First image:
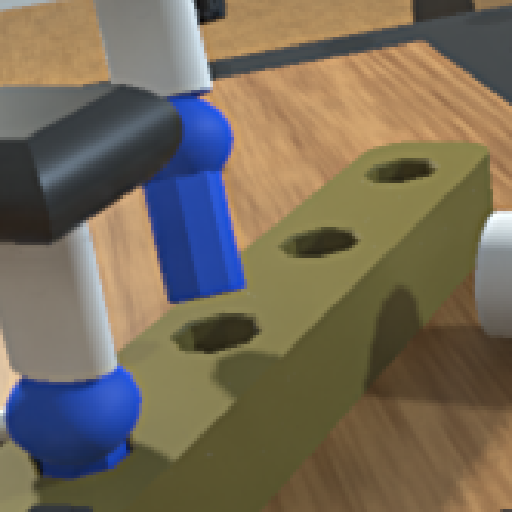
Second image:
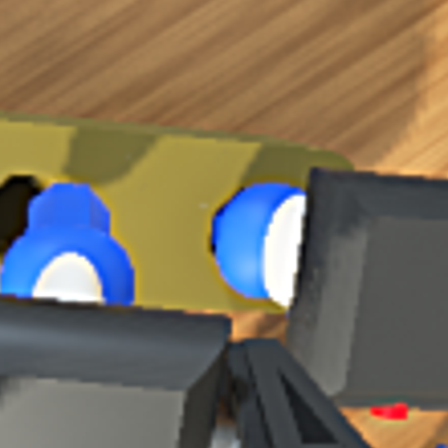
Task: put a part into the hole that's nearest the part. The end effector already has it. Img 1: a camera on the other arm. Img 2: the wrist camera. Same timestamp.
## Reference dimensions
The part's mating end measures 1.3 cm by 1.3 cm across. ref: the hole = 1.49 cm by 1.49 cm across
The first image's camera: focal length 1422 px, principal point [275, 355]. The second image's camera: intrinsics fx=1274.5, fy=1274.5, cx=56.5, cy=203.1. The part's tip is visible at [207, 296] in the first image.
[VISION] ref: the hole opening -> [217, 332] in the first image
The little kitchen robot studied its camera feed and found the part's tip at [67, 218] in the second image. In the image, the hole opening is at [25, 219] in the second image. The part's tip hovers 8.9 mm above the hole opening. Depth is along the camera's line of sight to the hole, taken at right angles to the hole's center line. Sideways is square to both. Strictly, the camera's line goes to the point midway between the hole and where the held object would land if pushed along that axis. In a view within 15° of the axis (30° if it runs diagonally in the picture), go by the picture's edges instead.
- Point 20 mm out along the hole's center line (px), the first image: [198, 227]
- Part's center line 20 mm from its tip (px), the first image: [182, 182]
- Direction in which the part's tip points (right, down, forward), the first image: [0.21, 0.98, 0.02]
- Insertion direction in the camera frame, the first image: [0.14, 0.90, 0.42]
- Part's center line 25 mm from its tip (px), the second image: [66, 285]
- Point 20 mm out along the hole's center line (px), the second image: [65, 242]
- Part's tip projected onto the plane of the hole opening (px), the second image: [50, 209]
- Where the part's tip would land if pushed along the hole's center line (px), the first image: [215, 343]

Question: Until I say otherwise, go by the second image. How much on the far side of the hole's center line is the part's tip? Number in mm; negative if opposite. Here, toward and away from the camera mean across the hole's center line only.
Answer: +3.0

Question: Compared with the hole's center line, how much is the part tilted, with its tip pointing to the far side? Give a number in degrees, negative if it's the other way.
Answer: +11

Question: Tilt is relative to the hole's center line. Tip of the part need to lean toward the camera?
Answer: Yes

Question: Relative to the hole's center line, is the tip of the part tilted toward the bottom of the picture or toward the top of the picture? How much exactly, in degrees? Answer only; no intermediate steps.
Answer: 21 degrees up

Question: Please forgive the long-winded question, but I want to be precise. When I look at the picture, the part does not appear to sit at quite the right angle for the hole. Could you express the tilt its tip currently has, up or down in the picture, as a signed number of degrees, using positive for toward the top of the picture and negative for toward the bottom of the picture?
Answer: +21°

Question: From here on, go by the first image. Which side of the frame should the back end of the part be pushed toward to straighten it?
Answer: Right

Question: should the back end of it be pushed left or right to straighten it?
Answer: right
